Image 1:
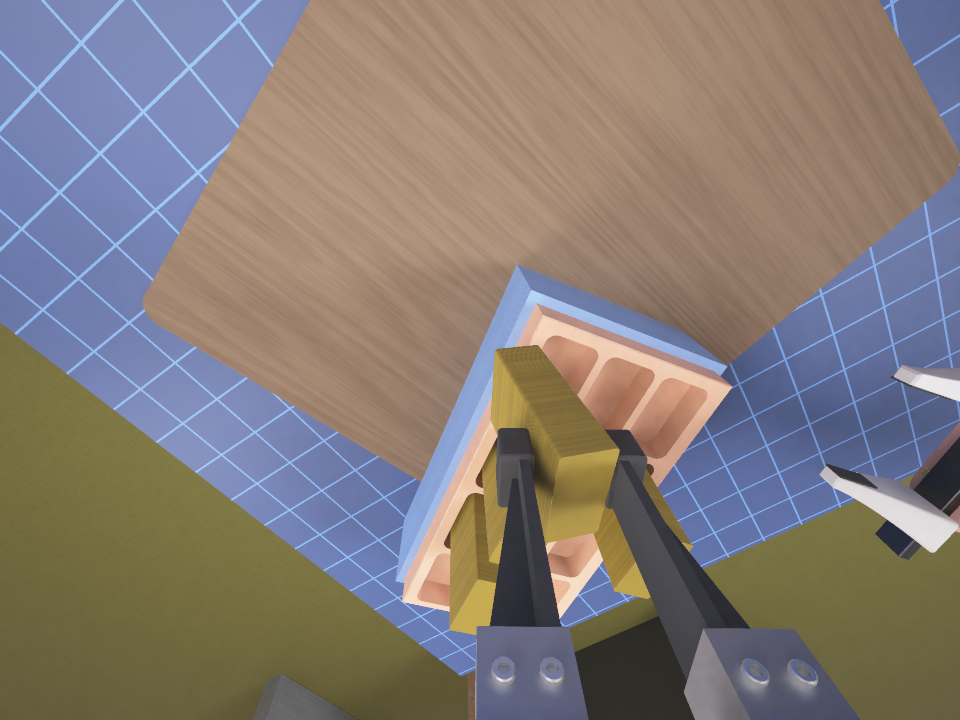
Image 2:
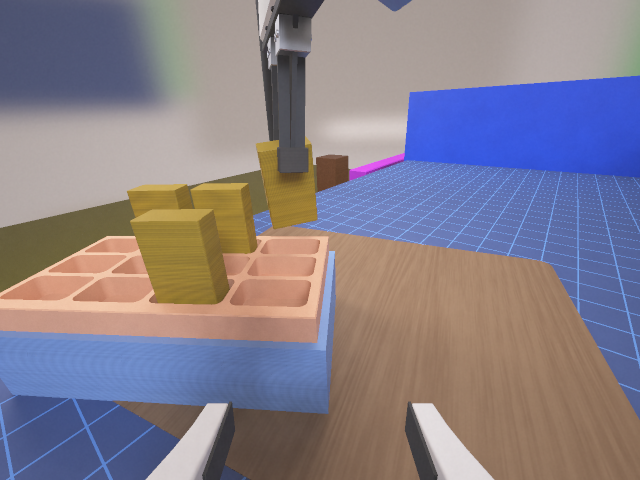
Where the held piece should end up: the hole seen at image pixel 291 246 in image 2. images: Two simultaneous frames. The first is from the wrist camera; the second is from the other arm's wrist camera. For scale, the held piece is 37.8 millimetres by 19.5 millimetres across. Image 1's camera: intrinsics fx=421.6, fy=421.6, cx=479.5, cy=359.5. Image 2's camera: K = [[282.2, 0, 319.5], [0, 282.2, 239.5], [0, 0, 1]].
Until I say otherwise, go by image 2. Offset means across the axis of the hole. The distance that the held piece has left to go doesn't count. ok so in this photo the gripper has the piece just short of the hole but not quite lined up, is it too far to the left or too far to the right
too far to the right
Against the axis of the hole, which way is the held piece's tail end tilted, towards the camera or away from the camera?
towards
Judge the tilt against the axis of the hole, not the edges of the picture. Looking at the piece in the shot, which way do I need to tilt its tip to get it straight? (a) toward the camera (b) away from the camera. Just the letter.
a
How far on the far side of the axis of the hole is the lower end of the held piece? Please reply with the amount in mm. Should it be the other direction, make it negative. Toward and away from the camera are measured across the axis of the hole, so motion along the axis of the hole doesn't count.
23
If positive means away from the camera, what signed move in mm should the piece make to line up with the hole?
-23 mm
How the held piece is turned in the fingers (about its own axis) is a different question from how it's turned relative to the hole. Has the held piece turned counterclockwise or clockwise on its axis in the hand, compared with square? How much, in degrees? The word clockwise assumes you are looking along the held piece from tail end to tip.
clockwise, 1 degree
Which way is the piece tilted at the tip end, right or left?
Right
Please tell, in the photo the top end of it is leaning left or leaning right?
left
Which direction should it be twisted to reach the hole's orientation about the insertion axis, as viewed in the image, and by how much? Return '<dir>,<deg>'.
clockwise,21
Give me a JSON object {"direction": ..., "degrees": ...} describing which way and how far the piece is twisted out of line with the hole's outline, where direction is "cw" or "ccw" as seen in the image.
{"direction": "ccw", "degrees": 21}
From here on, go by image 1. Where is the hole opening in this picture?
[554, 382]
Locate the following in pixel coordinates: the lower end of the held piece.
[513, 384]
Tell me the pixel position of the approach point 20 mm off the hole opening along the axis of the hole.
[564, 405]
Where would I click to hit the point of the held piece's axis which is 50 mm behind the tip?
[561, 465]
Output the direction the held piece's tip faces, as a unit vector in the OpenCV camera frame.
[-0.25, -0.50, 0.83]
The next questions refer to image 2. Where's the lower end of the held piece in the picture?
[293, 218]
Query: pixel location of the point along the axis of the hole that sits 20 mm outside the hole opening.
[288, 222]
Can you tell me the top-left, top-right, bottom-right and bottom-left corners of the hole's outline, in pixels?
[267, 239], [320, 239], [317, 254], [258, 253]
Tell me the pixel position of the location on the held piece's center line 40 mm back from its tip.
[287, 175]
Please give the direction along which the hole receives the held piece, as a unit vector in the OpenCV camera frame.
[0.04, 0.91, 0.42]
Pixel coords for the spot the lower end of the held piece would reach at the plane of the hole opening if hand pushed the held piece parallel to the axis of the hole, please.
[295, 234]
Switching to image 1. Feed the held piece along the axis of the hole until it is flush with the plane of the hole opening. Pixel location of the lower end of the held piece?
[509, 369]
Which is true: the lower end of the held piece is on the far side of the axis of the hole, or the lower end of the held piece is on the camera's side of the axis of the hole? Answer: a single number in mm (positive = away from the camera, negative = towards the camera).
-15
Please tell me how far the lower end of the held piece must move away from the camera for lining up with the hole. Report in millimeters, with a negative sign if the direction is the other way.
15
